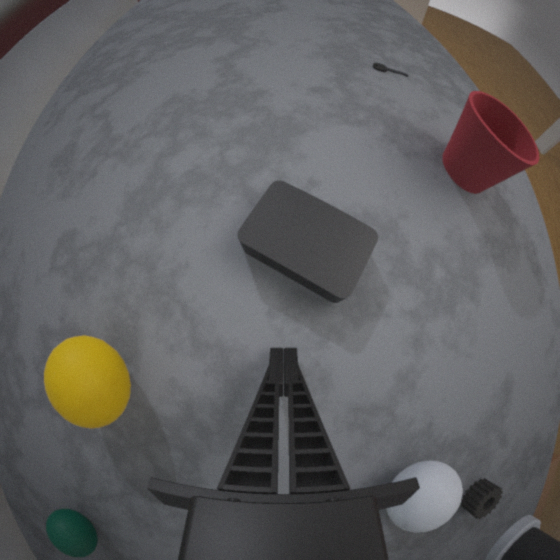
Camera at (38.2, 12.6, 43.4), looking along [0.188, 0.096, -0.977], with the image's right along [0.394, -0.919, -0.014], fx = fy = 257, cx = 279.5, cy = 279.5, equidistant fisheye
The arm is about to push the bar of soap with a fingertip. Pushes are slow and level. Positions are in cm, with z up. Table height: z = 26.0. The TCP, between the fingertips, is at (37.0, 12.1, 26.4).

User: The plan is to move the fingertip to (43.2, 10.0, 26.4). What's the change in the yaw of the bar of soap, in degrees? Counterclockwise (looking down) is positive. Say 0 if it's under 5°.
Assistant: 22

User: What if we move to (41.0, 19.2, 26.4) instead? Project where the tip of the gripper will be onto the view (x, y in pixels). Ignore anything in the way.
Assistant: (212, 260)
